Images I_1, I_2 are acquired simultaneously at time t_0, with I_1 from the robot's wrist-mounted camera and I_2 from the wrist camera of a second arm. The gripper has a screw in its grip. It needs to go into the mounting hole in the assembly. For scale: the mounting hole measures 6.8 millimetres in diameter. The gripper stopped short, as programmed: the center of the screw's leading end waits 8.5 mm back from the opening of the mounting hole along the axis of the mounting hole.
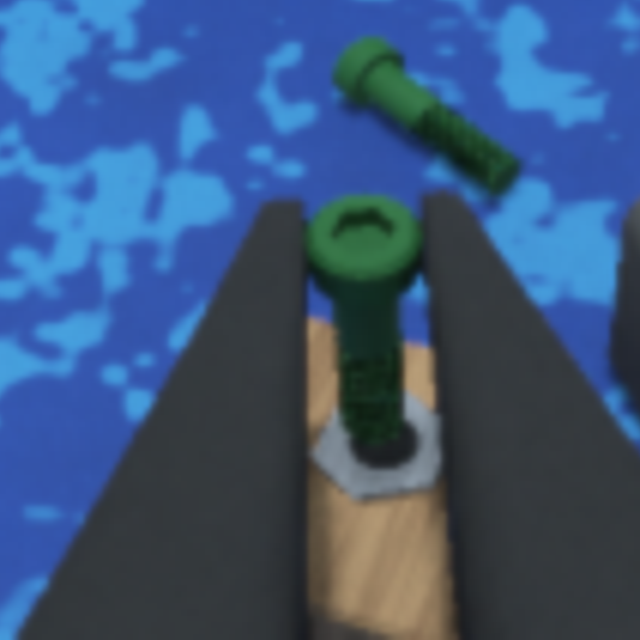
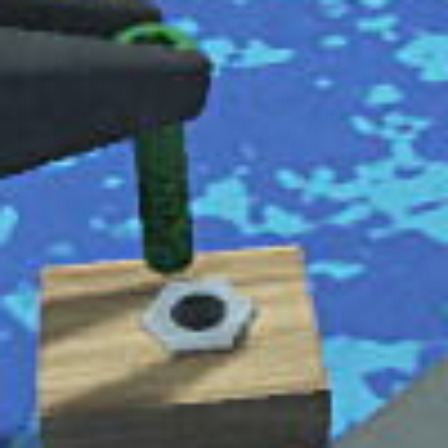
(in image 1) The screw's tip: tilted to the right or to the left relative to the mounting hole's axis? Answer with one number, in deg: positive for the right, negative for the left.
0

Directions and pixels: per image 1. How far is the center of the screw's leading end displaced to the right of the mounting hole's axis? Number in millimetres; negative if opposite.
-1

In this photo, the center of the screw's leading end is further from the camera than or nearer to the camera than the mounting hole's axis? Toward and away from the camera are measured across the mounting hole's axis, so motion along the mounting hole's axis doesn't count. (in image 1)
nearer

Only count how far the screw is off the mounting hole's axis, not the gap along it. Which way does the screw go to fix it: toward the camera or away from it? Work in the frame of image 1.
Away from the camera, 3 mm.

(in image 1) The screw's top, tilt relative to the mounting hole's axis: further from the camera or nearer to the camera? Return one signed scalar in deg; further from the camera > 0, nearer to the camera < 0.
0

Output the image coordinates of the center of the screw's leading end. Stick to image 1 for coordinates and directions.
(372,420)

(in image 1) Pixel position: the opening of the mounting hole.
(384,442)

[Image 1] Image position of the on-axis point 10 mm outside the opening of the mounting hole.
(381,387)

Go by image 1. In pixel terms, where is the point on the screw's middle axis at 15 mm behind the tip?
(368,329)

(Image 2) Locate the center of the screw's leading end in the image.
(169,259)

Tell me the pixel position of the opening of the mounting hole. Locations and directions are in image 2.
(198,311)

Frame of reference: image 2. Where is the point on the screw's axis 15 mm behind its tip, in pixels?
(160,154)

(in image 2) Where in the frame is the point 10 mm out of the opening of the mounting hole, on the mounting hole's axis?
(194,246)

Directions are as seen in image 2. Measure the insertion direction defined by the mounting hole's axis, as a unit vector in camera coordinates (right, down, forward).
[0.02, 0.79, 0.62]

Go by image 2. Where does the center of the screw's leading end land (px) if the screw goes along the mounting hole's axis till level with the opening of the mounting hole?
(174,314)

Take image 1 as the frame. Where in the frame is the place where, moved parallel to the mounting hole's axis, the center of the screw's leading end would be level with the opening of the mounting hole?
(374,466)
